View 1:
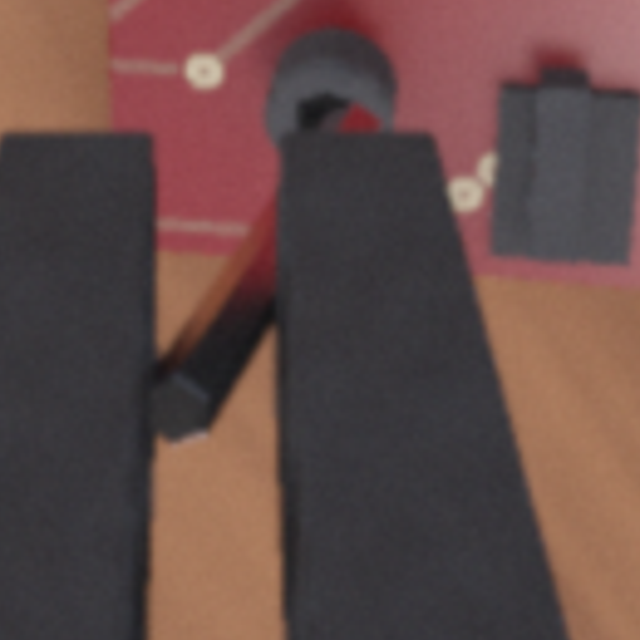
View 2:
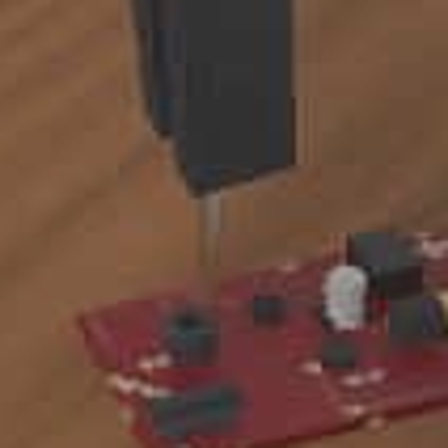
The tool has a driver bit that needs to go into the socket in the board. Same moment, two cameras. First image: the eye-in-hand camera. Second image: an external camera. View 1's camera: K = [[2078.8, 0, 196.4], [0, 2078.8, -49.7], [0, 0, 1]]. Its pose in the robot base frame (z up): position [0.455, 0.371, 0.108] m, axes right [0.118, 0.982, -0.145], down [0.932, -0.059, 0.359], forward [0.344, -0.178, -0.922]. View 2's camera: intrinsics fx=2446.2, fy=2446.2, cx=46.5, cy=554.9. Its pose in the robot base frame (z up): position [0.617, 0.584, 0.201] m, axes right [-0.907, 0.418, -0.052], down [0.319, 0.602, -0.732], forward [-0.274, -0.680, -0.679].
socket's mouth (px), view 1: (327, 122)
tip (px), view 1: (355, 129)
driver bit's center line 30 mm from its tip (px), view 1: (191, 384)
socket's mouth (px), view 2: (189, 321)
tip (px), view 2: (206, 300)
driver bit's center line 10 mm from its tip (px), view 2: (209, 229)
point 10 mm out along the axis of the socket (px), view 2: (188, 258)
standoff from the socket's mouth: 4.1 mm
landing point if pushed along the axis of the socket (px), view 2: (206, 325)
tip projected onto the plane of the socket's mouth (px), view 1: (360, 95)
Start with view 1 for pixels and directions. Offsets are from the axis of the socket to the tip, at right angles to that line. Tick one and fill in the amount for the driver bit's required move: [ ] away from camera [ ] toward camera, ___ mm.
Away from camera, 1.9 mm
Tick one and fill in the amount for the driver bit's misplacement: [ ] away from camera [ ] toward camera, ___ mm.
Toward camera, 1.9 mm
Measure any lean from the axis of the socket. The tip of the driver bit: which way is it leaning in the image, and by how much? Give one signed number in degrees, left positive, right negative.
-9°
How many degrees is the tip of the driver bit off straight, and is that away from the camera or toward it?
5°, away from the camera
